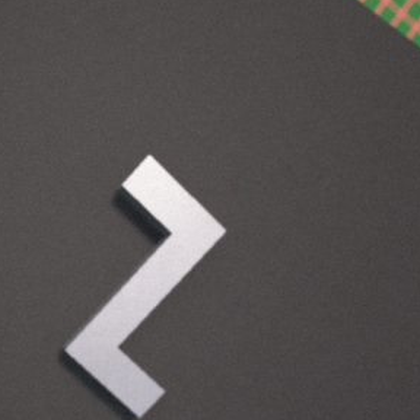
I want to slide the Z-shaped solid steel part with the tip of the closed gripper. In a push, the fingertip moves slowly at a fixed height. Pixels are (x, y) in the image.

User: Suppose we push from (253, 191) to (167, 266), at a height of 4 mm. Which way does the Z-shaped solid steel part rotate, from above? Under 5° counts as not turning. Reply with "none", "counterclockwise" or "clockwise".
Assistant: none
